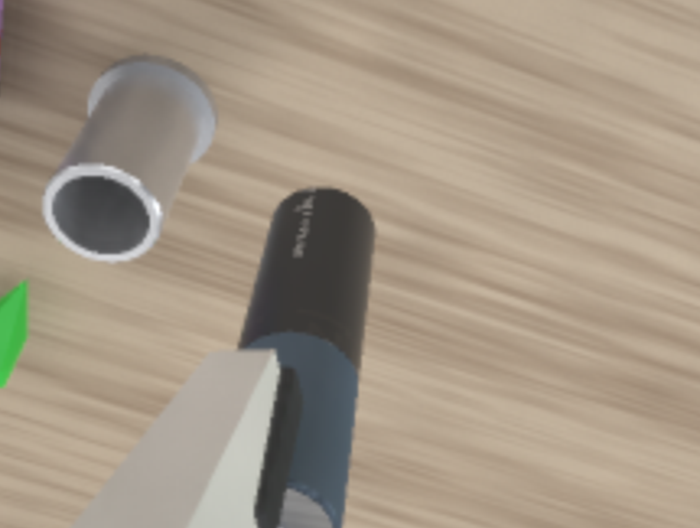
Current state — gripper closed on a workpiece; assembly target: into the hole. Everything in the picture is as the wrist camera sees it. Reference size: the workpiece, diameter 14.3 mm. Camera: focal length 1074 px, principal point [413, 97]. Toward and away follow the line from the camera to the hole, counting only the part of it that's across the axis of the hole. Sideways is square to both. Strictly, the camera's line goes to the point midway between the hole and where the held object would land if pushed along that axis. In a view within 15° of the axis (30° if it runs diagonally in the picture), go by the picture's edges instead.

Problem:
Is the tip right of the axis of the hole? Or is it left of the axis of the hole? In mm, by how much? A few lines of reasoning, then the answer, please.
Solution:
Tip at [323, 229], hole at [101, 215]
Gap along the axis ≈ 15.9 mm
Pushed straight in, it lands at [337, 164]
Its miss has a component of 203.4 px right
Scale that way ≈ 6.65 px/mm
Offset = 203.4 / 6.65 = 30.6 mm
Answer: Right, 30.6 mm
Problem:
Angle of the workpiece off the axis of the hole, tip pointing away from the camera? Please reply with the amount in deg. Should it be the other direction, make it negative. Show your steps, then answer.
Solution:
If it were straight, the workpiece would be seen about 38° from end-on
It's seen about 35° from end-on
Its rear end leans 38 - 35 = 3° closer to the camera, so its tip points farther from the camera
Answer: 3
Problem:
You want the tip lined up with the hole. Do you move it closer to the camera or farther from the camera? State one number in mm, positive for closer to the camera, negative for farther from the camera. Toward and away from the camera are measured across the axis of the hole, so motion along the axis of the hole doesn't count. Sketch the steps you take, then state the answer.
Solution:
Tip at [323, 229], hole at [101, 215]
Gap along the axis ≈ 15.9 mm
Pushed straight in, it lands at [337, 164]
Its miss has a component of 126.4 px closer to the camera
Scale that way ≈ 5.28 px/mm
Offset = 126.4 / 5.28 = 23.9 mm
Answer: -23.9
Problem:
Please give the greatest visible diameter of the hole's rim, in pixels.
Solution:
100 px
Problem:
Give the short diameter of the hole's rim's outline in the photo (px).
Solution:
75 px
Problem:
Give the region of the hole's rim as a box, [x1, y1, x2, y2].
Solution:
[52, 175, 149, 254]
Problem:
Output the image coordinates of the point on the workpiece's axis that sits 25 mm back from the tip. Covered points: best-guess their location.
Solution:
[299, 354]
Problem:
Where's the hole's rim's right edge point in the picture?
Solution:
[148, 232]
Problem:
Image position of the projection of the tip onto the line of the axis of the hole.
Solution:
[66, 282]
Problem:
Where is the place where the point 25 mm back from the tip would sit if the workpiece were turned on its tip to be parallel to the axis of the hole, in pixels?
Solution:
[295, 361]
